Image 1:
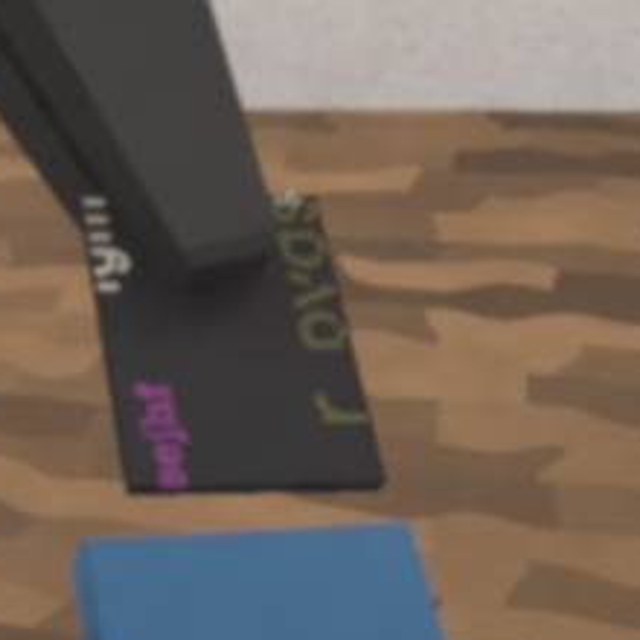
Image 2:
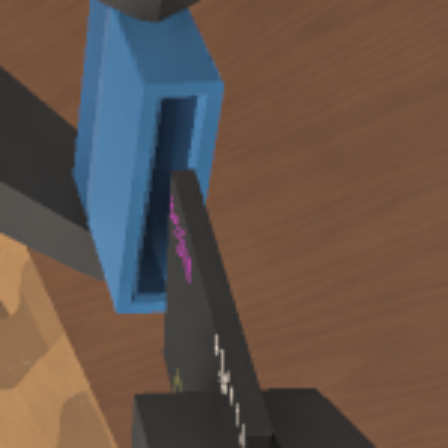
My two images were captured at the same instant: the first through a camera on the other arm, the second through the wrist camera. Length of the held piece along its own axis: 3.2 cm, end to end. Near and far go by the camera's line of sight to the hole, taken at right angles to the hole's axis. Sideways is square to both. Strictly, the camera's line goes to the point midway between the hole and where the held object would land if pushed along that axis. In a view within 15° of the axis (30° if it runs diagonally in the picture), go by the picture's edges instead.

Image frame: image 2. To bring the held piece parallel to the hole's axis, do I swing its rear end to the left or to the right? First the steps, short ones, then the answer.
Leading end at [177, 264]
10 mm back along its center line: [197, 338]
If it were straight, that would be at [205, 337]
The difference has a component of 7.5 px to the left
At about 11.26 px/mm, that's 7.5 / 11.26 = 0.7 mm
Its rear end leans asin(0.7 / 10) = 4° that way, so its leading end points to the right
So: Right
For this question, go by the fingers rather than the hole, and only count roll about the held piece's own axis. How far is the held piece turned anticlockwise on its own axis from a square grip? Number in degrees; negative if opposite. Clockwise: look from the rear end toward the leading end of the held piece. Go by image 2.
4
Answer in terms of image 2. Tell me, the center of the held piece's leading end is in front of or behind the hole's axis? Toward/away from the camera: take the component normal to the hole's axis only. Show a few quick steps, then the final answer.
Image 2: leading end at [177, 264], hole at [167, 203]
Image 1: leading end at [256, 490], hole at [236, 547]
Let g be the gap along the axis, d the offset away from image 2's camera, and s the offset to the right in image 2
s ≈ -1.1 mm
In image 2 it looks 5.8 mm out along the axis: 0.68 g + 0.74 d = 5.8
In image 1 it looks 4.8 mm out along the axis: 0.93 g - 0.23 d - 0.29 s = 4.8
Solving: g = 5.5 mm, d = 2.8 mm
So: Behind
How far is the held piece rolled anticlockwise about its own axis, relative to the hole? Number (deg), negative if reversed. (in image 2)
4
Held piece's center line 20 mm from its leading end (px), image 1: [217, 302]
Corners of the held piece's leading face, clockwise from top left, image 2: [171, 168], [194, 167], [184, 351], [162, 352]
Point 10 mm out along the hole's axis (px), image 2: [193, 272]
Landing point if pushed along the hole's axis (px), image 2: [164, 226]
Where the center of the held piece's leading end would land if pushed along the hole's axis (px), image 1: [269, 545]
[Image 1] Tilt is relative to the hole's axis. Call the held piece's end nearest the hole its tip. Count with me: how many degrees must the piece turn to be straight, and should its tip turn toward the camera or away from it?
3 degrees, toward the camera.
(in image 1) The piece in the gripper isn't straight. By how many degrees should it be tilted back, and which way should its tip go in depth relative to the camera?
3°, tip toward the camera
